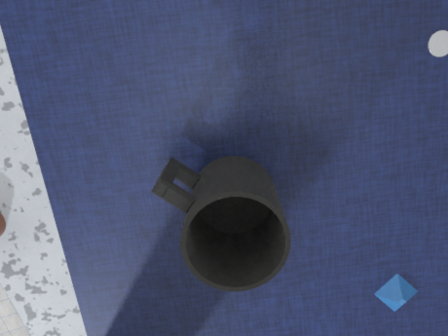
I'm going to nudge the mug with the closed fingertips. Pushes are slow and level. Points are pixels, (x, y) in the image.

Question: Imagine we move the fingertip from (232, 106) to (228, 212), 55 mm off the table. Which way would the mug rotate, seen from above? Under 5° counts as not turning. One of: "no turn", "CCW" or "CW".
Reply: no turn
